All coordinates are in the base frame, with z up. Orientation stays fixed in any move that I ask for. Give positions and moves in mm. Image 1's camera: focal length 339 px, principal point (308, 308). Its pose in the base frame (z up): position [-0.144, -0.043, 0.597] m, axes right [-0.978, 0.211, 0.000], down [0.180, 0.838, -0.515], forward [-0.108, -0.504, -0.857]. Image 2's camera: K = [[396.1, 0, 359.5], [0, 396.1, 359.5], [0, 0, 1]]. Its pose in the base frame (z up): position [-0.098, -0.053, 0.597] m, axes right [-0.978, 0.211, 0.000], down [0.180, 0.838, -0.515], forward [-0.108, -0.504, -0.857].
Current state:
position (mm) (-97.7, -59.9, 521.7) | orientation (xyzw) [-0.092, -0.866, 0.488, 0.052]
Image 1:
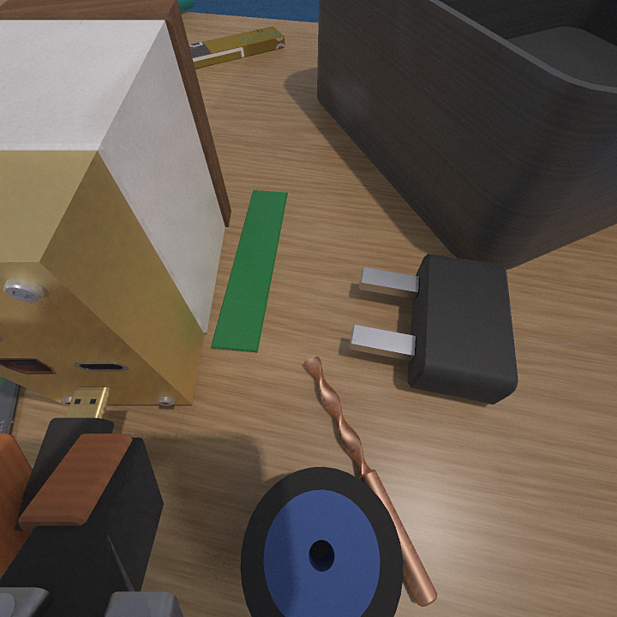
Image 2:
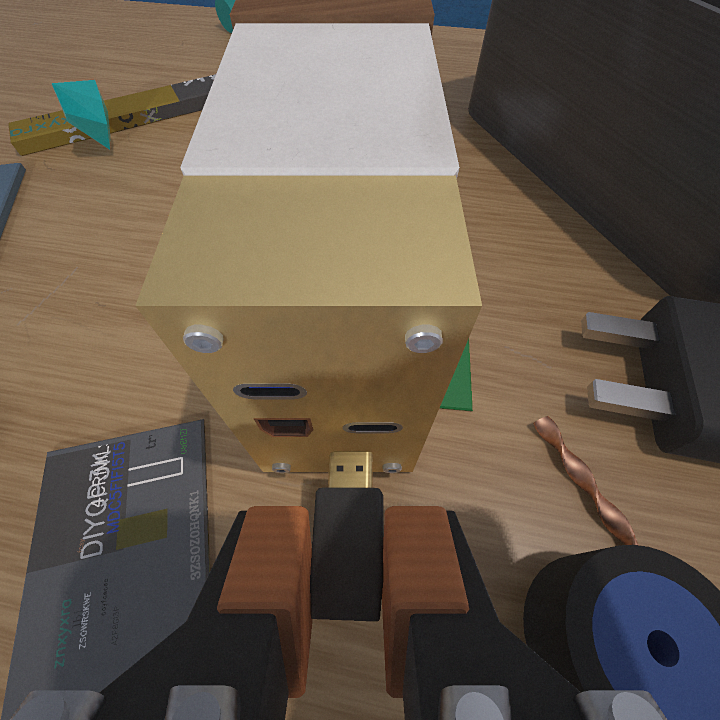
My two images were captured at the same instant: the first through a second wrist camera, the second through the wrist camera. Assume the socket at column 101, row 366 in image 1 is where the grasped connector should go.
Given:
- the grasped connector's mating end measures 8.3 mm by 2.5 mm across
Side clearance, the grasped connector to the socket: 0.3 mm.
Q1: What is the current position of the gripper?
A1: (-97.7, -59.9, 521.7)
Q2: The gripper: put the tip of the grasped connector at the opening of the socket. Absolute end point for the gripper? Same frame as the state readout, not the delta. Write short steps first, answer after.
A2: Now at (-97.7, -59.9, 521.7)
Move by (-4.4, -1.7, 6.0)
x: -97.7 - 4.4 = -102.1
y: -59.9 - 1.7 = -61.6
z: 521.7 + 6.0 = 527.7
Answer: (-102.1, -61.6, 527.7)
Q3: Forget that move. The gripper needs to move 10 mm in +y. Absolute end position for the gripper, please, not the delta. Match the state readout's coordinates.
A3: (-97.7, -49.9, 521.7)
